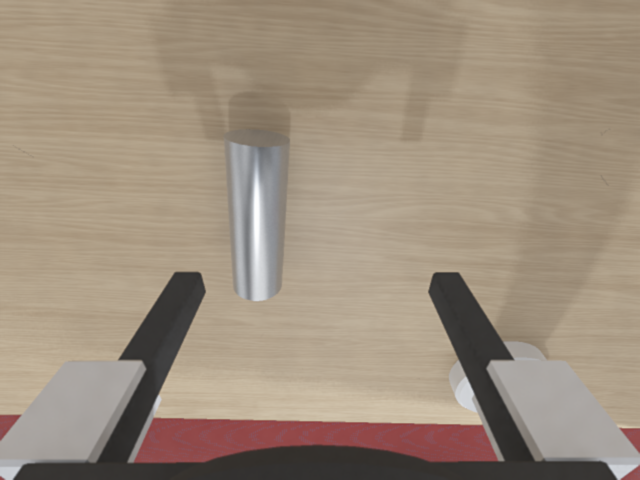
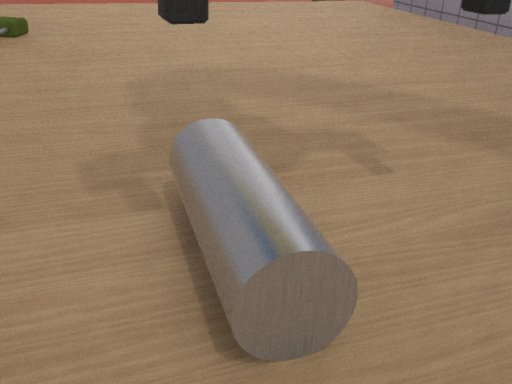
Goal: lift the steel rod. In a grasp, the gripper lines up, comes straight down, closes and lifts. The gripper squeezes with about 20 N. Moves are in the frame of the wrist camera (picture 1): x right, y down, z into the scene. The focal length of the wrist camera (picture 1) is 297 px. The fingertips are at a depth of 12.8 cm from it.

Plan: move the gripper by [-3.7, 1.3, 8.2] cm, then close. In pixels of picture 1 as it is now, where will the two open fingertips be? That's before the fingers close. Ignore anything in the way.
[197, 283] and [334, 284]

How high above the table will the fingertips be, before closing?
1.7 cm

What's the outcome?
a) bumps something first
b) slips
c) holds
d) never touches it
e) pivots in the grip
b
